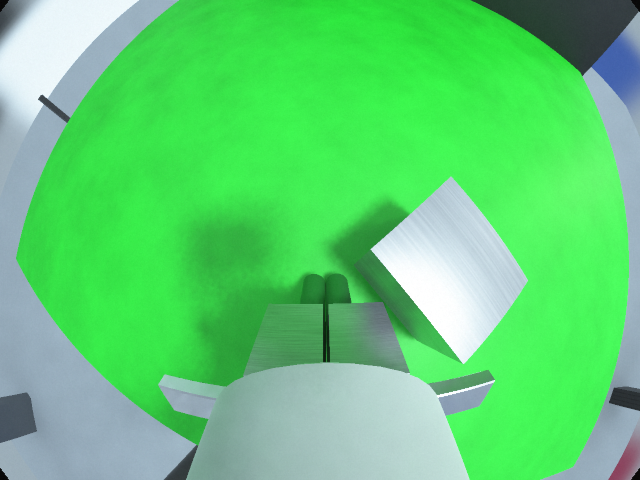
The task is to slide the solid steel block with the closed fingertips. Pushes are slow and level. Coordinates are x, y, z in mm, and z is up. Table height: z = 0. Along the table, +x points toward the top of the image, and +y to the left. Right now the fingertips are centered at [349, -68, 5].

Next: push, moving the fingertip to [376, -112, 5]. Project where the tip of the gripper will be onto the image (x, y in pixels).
[398, 238]

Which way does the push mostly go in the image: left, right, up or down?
right

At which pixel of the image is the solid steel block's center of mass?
[434, 273]

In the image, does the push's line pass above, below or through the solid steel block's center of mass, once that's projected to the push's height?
Above it

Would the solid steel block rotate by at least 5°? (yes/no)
yes

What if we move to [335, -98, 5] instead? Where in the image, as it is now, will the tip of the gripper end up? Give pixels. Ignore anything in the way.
[378, 307]

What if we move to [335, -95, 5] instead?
[372, 308]

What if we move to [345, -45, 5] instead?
[286, 291]

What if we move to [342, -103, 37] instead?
[402, 295]

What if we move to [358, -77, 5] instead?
[341, 268]
